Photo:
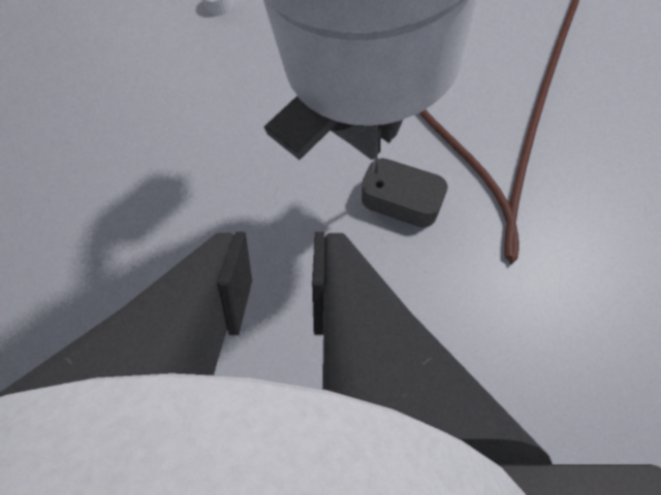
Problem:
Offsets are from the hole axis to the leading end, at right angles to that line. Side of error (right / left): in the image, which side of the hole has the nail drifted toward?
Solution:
Left
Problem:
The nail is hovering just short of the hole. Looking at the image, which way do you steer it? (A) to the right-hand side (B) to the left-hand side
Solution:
A
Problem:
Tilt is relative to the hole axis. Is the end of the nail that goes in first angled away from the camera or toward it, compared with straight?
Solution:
away
